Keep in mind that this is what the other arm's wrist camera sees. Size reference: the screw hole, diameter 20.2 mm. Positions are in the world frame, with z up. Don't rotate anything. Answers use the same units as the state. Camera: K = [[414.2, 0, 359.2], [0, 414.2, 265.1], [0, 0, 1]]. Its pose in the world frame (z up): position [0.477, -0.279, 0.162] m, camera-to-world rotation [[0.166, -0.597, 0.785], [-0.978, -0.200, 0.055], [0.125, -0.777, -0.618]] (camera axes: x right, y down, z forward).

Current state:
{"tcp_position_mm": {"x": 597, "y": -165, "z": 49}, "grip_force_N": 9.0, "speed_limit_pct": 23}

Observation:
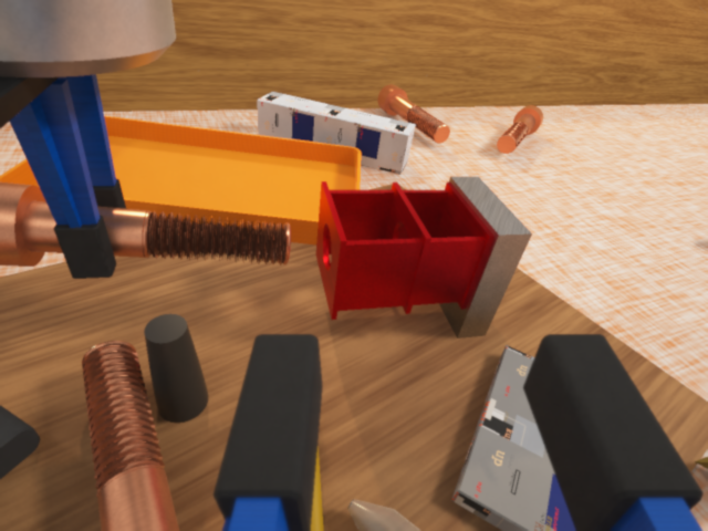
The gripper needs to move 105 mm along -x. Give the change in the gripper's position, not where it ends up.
{"x": -105, "y": 0, "z": 0}

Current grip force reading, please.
9.0 N
